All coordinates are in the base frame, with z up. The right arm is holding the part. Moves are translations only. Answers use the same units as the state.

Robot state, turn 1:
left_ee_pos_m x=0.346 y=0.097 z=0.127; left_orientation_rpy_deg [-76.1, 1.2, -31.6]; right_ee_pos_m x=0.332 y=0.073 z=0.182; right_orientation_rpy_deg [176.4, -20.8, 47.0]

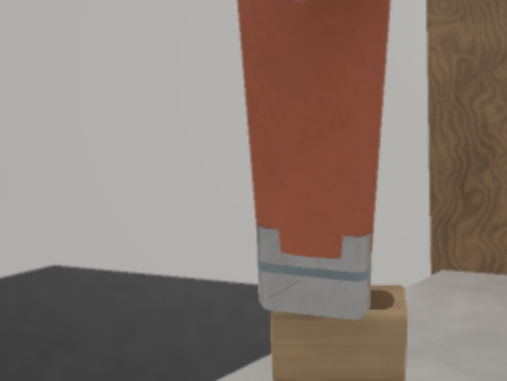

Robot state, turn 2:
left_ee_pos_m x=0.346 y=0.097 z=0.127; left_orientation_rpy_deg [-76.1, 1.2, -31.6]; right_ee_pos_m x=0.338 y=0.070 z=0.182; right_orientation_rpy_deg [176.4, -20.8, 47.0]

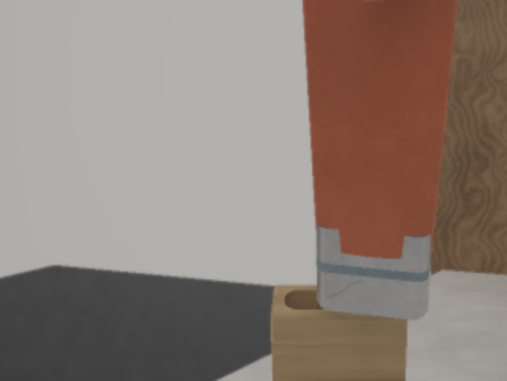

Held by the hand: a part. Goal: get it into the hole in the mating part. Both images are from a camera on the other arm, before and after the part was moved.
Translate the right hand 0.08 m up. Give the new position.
x=0.338 y=0.070 z=0.262
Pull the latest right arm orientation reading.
[176.4, -20.8, 47.0]
